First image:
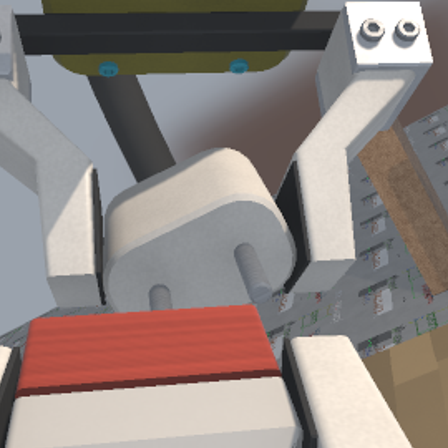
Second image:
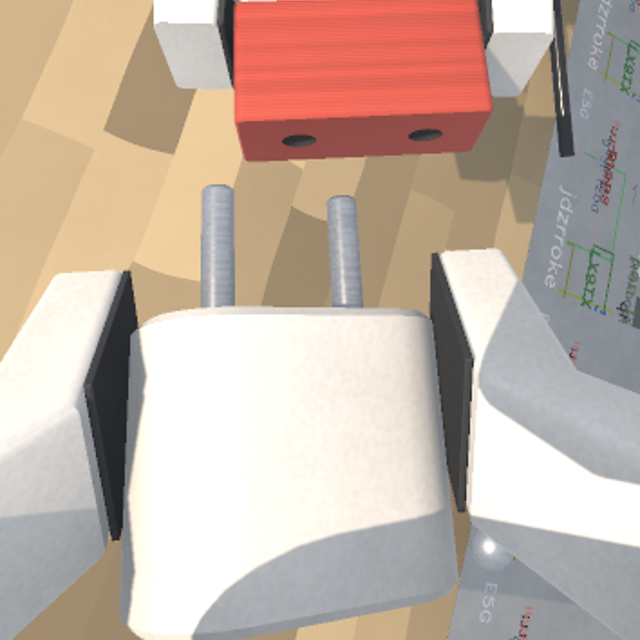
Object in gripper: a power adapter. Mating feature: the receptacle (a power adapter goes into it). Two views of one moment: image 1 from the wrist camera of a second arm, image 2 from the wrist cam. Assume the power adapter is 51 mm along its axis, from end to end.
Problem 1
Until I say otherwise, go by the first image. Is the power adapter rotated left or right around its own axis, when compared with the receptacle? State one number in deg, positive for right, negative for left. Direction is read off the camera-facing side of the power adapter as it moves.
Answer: -25
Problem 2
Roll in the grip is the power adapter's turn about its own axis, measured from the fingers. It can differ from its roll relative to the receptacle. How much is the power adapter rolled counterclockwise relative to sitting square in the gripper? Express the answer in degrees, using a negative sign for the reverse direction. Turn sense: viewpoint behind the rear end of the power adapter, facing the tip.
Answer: -25
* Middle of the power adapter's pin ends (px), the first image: (213, 317)
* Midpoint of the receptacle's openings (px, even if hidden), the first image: (146, 356)
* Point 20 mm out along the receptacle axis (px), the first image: (141, 298)
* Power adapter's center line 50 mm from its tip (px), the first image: (185, 212)
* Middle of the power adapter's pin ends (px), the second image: (281, 193)
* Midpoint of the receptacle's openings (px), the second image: (362, 138)
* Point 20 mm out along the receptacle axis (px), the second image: (372, 270)
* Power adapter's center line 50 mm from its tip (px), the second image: (295, 598)
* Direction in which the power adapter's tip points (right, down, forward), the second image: [-0.07, -0.92, 0.38]
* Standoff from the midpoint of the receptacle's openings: 8 mm
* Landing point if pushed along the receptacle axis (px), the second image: (280, 137)
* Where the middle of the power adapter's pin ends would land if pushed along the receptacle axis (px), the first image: (219, 342)
